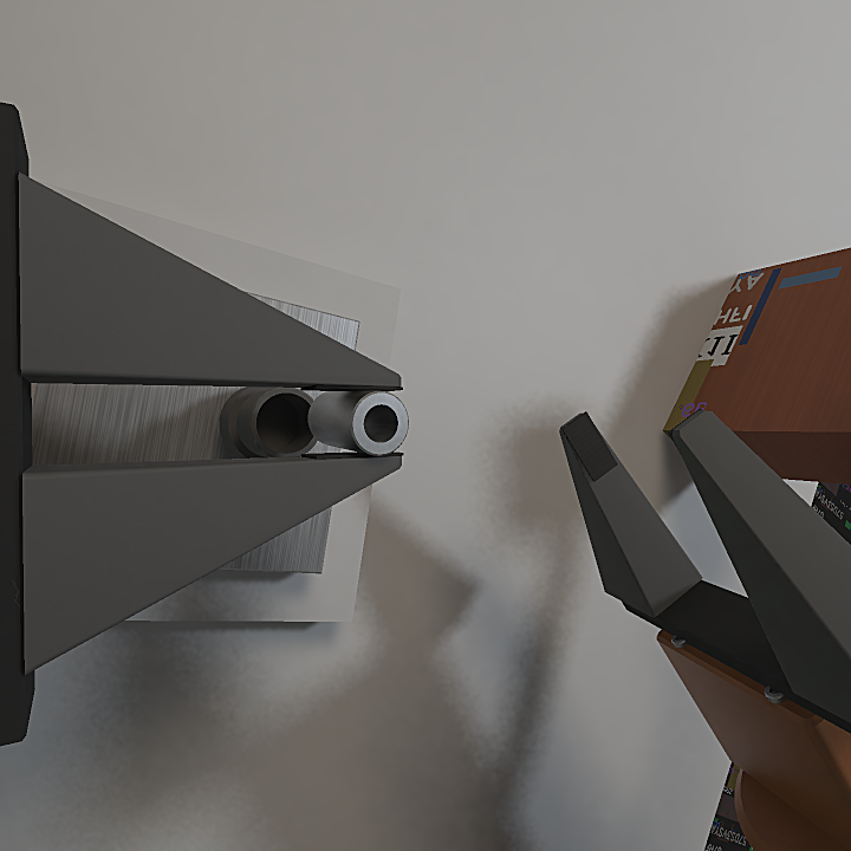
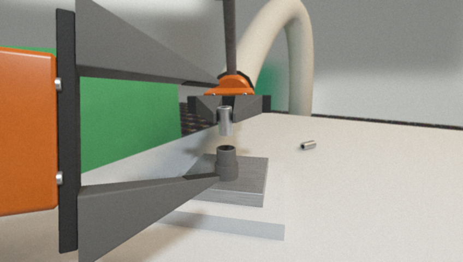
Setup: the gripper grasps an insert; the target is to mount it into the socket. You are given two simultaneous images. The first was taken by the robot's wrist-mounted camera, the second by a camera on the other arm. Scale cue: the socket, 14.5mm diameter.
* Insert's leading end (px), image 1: (334, 418)
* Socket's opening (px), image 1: (287, 423)
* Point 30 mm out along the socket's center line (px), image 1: (329, 423)
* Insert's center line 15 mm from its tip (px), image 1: (363, 421)
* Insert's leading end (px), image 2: (226, 133)
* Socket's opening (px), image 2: (226, 147)
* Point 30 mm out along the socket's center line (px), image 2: (225, 114)
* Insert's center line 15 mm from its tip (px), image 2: (225, 116)
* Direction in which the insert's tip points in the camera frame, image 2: [0.07, 0.95, 0.30]
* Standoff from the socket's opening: 15 mm
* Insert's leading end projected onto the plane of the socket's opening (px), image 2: (226, 150)
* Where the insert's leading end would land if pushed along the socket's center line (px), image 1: (313, 418)
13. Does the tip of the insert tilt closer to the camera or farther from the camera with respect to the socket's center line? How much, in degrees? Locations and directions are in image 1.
2° closer
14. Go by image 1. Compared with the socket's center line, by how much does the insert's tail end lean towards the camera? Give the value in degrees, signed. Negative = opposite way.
-2
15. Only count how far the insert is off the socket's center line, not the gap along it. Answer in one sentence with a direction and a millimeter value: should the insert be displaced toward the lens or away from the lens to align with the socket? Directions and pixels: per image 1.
It should be displaced 7 mm toward the lens.
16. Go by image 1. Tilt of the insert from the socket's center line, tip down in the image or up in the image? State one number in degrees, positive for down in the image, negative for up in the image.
-3
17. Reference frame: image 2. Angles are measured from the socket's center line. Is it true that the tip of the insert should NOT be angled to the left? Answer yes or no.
no
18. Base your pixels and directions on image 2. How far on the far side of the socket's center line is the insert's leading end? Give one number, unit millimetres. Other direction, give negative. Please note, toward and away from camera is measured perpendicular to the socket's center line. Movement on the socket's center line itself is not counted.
-7
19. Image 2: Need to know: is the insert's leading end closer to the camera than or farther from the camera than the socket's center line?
Closer
